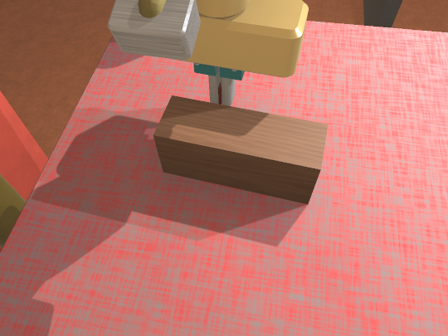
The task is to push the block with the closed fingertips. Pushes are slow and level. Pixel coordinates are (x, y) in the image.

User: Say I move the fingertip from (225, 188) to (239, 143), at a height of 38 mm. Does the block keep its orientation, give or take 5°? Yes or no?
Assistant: Yes
